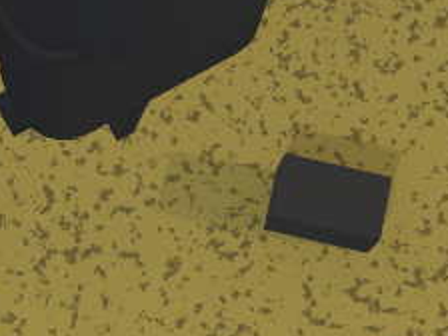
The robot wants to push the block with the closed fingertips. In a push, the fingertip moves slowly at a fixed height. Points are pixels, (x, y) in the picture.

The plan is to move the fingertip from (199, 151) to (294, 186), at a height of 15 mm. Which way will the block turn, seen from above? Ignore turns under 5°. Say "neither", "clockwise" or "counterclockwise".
neither

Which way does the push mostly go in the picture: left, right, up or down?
right
